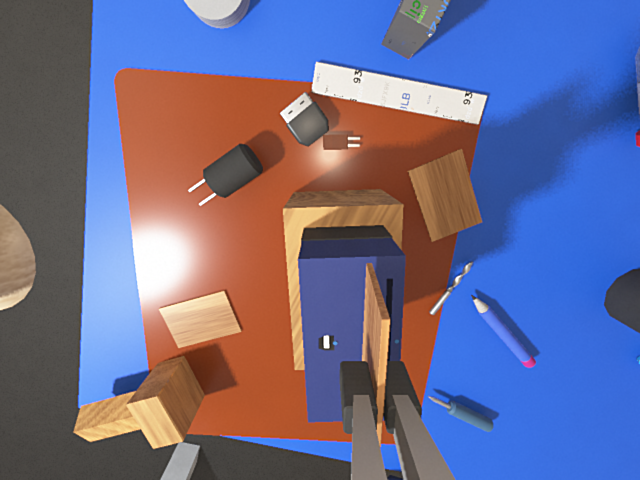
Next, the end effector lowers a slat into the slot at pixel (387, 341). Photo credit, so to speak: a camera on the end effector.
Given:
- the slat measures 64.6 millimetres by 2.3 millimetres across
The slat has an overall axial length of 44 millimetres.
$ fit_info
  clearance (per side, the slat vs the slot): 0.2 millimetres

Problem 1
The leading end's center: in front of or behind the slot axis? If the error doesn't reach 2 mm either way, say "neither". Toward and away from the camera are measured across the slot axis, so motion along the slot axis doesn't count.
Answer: in front
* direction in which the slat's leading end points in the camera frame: [0.04, -0.29, 0.96]
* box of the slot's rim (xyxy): [383, 278, 393, 396]
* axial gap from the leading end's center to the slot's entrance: 5 mm
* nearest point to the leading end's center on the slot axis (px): (390, 348)
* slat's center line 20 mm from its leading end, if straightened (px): (373, 359)

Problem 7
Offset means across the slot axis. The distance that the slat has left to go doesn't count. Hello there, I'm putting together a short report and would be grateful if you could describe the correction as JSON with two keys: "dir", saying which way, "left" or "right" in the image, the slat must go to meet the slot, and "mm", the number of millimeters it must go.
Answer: {"dir": "right", "mm": 8}

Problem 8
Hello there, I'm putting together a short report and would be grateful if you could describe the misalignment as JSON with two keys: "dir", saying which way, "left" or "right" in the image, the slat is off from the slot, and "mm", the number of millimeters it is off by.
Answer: {"dir": "left", "mm": 8}

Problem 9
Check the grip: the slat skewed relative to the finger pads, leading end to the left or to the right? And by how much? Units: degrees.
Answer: 2.4° right

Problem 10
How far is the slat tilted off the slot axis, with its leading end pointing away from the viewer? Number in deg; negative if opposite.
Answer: 0.8

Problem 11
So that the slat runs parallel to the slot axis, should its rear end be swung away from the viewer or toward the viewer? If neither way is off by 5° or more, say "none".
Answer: none
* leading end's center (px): (365, 329)
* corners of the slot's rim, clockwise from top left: (386, 278), (393, 278), (388, 396), (383, 396)

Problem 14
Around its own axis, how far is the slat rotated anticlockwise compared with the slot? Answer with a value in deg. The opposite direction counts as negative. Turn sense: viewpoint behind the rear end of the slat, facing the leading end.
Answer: -2.0

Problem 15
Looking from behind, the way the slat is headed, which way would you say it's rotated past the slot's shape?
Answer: Clockwise.
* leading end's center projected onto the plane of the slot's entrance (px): (364, 323)

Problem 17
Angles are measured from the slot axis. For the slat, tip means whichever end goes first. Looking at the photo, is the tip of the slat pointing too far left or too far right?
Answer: It's pointing too far right.

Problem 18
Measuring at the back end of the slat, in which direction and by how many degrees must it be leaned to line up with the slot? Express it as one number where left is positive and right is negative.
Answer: -2.3°
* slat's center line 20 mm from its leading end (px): (370, 359)
